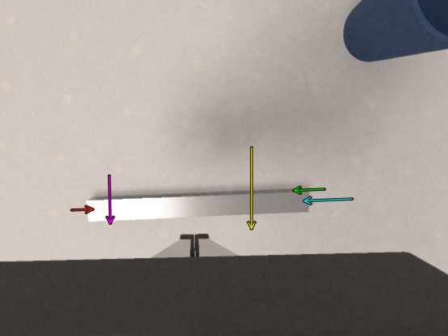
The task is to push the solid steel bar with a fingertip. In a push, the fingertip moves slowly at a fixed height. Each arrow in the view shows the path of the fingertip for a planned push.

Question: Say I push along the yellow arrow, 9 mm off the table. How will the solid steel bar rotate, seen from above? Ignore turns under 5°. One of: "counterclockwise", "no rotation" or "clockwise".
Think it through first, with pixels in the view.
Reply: The push goes from (251, 147) to (251, 228).
In the view, it goes mostly down.
The center of mass is at (198, 204).
The push's line passes right of the center of mass.
Pushing down, right of the center of mass, turns it clockwise.
Answer: clockwise
